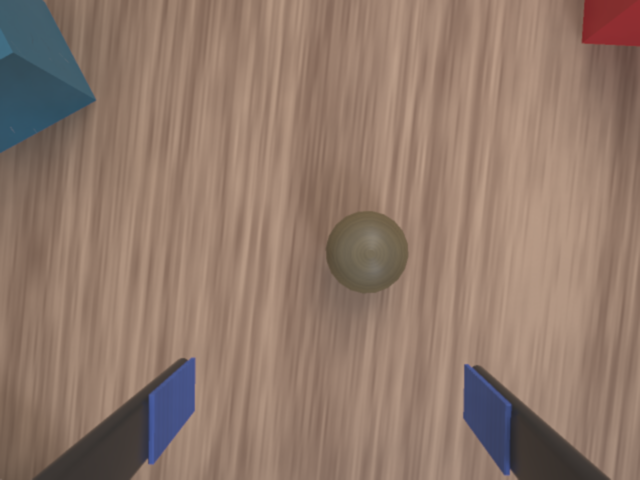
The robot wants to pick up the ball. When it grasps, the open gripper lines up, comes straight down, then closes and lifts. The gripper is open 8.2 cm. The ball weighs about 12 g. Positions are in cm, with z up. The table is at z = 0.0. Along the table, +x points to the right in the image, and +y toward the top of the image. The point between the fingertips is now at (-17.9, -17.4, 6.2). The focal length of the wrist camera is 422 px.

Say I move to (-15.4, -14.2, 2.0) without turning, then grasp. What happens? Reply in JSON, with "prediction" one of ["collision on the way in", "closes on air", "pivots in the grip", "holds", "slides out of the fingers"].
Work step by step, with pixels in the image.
Open fingertips: (288, 268) and (493, 272)
Their height above the table: 2.0 cm
Way in: clear.
The fingers overlap it by 1.3 cm from their tips.
Width at the pads: 3.2 cm
Once gripped, the pads press on it about 10° from head-on.
Weight: about 12 g
Center of mass: (366, 252), 0.7 cm horizontally from the middle of where it's gripped
The pads can hold that.
Answer: {"prediction": "holds"}

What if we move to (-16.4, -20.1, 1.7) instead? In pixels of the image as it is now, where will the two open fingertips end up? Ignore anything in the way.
(267, 410) and (466, 415)

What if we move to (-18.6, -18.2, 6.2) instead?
(173, 408) and (440, 416)

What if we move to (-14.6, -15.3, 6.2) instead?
(302, 315) and (575, 321)
